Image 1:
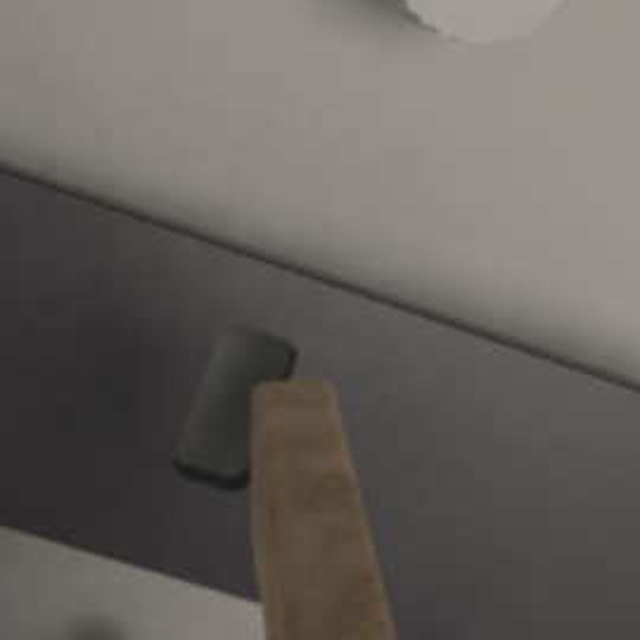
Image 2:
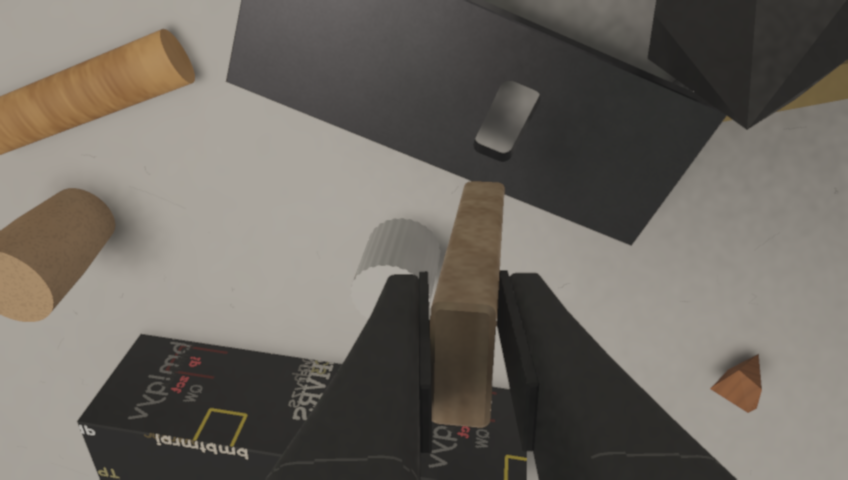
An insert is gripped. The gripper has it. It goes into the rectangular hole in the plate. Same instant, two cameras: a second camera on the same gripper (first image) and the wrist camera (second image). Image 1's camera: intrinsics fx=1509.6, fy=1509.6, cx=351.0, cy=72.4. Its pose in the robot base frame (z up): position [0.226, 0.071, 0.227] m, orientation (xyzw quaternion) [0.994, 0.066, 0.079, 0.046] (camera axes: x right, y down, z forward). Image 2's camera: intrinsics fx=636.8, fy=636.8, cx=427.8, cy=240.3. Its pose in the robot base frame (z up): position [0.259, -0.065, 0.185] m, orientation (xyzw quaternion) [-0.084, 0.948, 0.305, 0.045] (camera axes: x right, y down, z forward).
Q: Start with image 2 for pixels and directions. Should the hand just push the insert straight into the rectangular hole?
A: No. Swing the insert's tail end 13° farther from the camera, pivoting on its leading end. Twist it 22° clockwise, as seen from its tail end. Move the insert 0.30 cm right and 0.73 cm closer to the camera. Then guide it straight in.
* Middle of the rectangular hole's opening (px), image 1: (235, 408)
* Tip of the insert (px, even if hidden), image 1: (291, 457)
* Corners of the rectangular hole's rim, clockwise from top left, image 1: (225, 319), (302, 345), (244, 496), (167, 472)
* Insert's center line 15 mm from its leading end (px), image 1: (306, 540)
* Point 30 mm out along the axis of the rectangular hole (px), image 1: (254, 490)
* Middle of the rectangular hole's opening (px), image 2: (505, 122)
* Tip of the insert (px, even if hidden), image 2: (482, 224)
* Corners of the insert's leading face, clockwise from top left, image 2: (467, 183), (501, 185), (496, 262), (465, 260)
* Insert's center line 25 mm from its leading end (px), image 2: (475, 269)
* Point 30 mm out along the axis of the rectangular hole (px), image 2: (501, 177)
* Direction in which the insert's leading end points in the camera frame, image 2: [0.13, -0.37, 0.92]
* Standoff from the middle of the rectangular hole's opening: 3.92 cm
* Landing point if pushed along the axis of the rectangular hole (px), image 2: (492, 146)
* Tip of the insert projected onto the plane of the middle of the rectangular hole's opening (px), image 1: (259, 356)
